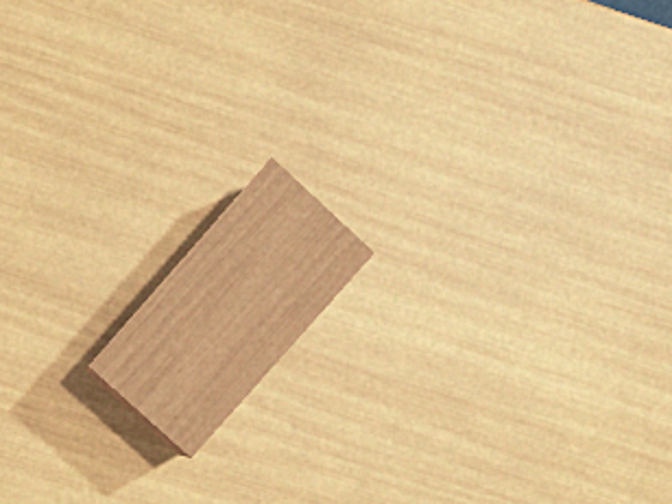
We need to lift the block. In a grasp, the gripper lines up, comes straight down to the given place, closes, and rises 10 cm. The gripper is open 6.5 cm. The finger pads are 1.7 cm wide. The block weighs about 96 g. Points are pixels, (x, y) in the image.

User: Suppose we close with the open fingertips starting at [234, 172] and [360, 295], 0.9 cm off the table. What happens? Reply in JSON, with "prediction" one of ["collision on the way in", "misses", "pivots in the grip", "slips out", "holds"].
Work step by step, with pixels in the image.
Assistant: Way in: clear.
The fingers overlap it by 2.7 cm from their tips.
Width at the pads: 4.7 cm
Once gripped, the pads press on it head-on.
Weight: about 96 g
Center of mass: [222, 316], 4.3 cm horizontally from the middle of where it's gripped
The pads can hold that.
Answer: {"prediction": "holds"}
